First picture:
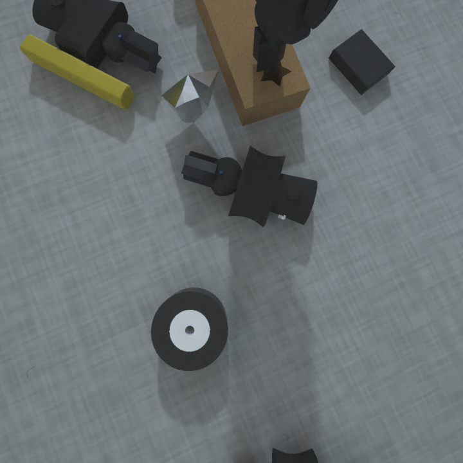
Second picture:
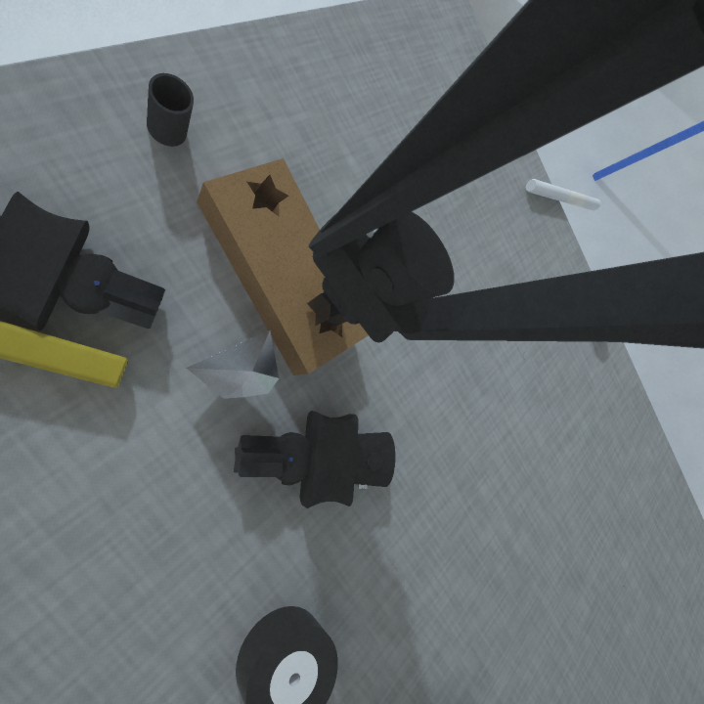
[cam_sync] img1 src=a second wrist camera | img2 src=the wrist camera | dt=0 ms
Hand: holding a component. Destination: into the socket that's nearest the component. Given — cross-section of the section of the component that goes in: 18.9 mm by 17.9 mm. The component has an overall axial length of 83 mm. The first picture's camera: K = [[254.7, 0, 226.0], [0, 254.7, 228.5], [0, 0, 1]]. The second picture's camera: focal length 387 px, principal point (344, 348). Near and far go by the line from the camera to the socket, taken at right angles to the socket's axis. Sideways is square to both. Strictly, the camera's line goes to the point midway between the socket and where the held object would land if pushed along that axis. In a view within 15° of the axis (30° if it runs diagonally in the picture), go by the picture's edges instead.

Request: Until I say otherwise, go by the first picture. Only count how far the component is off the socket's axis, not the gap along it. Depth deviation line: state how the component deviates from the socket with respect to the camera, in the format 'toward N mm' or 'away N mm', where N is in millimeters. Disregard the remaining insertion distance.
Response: away 2.8 mm

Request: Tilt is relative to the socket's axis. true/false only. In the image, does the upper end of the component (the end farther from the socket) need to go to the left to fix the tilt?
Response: false

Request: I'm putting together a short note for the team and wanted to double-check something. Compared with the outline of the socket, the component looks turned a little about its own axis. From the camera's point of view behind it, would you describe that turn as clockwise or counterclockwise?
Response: Counterclockwise

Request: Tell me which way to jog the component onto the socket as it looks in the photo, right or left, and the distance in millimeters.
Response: Right, 5.6 millimeters

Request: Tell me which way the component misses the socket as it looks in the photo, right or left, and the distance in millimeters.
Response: Left, 5.6 millimeters
